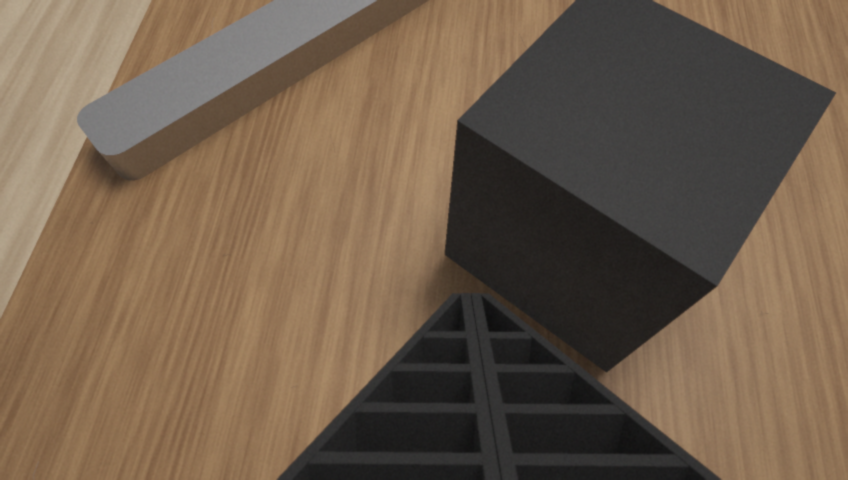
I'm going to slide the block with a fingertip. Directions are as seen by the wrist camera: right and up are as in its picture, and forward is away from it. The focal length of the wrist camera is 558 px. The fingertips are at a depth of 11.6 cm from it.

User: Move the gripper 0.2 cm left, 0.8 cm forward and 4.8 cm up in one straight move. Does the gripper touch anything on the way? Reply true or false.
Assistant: true
